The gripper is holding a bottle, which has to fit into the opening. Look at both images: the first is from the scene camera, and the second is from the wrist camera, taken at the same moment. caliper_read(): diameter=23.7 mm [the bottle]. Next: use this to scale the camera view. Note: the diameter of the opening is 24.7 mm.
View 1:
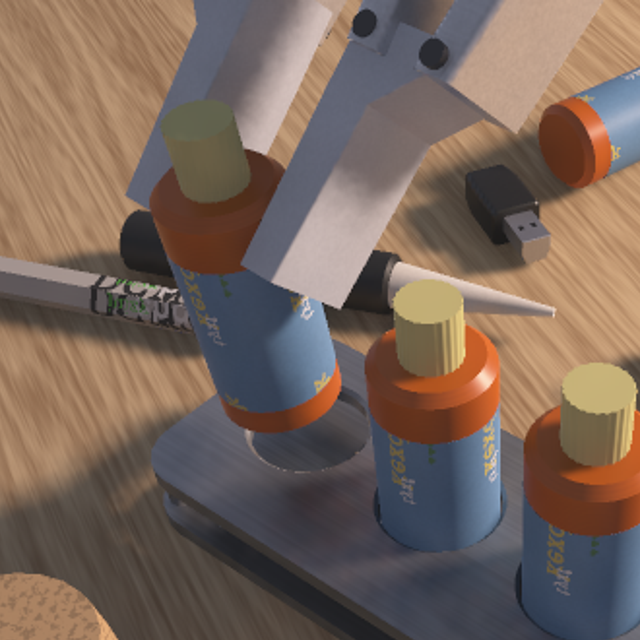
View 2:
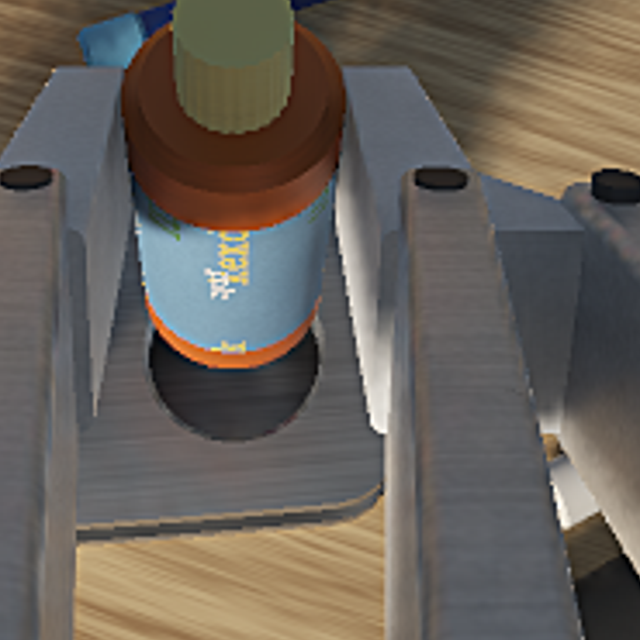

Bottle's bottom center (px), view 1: (283, 396)
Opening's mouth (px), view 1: (309, 425)
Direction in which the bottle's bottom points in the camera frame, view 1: [0.05, 0.66, 0.75]
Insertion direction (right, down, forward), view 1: [-0.03, 0.68, 0.73]
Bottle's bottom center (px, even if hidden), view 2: (233, 293)
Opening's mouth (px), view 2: (233, 353)
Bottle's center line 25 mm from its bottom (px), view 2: (233, 207)
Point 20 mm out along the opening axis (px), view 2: (227, 306)
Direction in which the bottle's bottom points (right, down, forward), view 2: [0.05, 0.42, 0.91]
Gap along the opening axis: 11.6 mm
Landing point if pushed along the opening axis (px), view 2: (236, 321)
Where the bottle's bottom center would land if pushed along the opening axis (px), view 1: (291, 436)

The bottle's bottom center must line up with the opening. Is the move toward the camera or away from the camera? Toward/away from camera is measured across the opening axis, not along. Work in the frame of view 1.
Away

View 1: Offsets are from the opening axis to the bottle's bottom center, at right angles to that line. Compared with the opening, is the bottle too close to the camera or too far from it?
Too close

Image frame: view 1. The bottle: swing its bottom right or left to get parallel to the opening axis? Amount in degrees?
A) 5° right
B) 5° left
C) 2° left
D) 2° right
B

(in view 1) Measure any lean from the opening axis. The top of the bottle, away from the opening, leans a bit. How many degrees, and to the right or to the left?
5° to the left

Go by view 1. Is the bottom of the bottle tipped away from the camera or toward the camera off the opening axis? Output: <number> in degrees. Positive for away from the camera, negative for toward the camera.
0

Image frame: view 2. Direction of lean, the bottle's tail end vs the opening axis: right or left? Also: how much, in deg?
Right, 3°
